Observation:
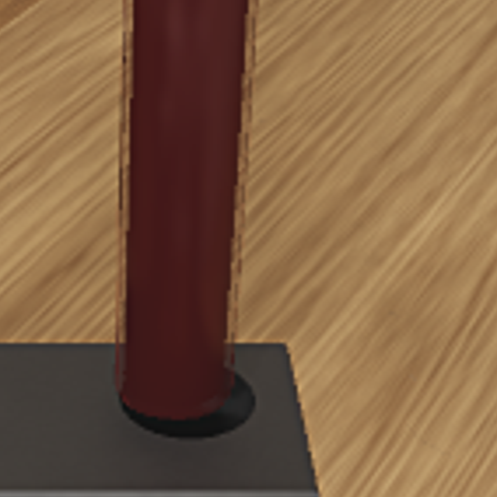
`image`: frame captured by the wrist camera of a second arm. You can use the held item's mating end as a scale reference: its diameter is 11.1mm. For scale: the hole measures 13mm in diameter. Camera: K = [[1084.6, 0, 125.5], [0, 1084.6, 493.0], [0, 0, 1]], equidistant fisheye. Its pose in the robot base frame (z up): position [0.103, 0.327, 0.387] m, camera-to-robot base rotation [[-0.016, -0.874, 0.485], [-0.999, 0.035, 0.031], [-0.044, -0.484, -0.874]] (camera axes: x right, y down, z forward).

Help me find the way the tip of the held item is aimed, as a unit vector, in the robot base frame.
[-0.47, 0.07, -0.88]
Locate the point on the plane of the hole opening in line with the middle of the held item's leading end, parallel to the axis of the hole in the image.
[172, 401]
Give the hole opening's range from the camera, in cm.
10.4 cm
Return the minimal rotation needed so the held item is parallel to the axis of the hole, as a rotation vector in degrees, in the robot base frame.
[-1, -8, 0]
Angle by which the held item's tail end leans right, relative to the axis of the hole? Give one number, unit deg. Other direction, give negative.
1
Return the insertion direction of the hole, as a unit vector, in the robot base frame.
[-0.34, 0.05, -0.94]
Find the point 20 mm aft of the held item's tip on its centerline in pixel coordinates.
[182, 190]
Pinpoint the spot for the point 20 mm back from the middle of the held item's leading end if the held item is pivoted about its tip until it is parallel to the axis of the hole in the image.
[178, 202]
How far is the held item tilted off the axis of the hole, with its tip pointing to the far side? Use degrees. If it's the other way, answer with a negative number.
-8
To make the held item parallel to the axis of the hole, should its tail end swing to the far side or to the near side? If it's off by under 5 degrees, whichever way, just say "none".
Near side
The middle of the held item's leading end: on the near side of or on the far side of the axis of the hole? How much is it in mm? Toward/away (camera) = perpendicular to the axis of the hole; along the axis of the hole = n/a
0.7 mm to the near side
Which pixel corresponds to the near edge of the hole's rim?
[186, 438]
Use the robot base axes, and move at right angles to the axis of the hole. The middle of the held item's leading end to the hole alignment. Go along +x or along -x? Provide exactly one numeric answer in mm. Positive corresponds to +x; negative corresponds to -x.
0.6
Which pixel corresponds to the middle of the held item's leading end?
[172, 393]
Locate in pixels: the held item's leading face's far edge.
[173, 370]
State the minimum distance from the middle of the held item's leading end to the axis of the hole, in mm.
1.6
